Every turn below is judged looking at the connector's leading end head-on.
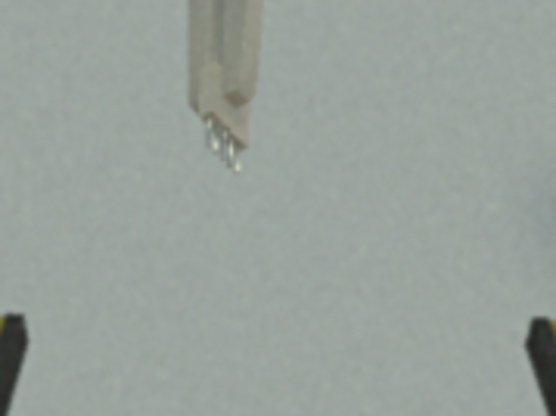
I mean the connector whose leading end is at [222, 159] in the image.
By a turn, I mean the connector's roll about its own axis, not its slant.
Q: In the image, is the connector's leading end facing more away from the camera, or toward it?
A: Toward
